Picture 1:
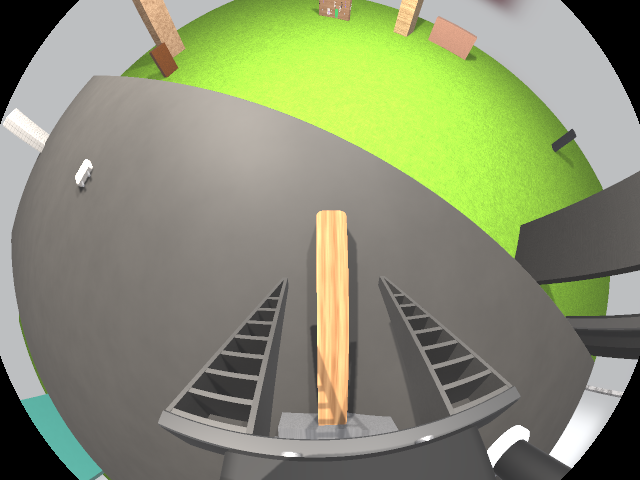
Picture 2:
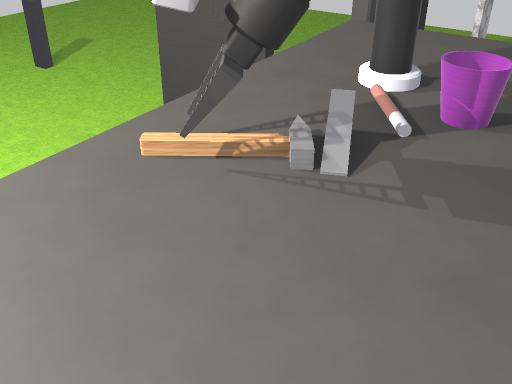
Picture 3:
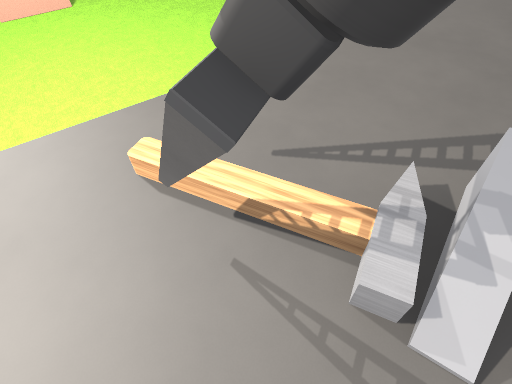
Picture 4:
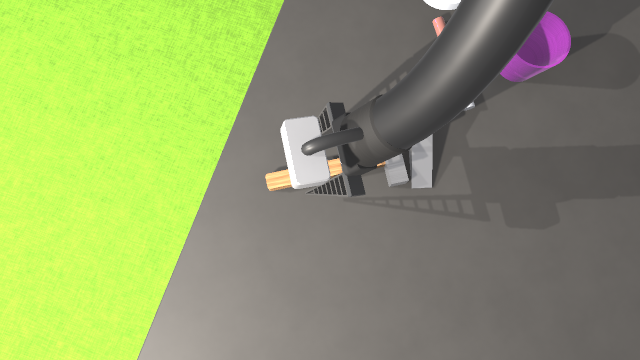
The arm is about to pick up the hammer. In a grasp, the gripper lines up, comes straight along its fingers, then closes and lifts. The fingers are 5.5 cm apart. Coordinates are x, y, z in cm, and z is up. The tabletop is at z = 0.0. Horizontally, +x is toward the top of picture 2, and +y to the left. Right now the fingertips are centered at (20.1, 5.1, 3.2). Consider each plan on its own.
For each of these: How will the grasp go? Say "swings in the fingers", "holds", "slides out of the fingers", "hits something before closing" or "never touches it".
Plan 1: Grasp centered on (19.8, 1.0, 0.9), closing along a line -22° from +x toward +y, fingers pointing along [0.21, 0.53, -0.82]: swings in the fingers
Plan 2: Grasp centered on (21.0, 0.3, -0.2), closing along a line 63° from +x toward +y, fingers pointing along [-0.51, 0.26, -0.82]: hits something before closing
